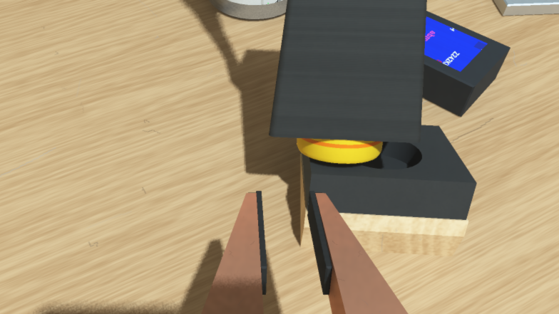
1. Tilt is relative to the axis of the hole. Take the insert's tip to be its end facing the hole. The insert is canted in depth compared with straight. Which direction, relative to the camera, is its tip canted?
Toward the camera
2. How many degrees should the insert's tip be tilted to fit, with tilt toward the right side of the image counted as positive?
-2°
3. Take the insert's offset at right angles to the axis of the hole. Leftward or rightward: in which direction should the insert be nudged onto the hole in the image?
Rightward
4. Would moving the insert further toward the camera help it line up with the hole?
No
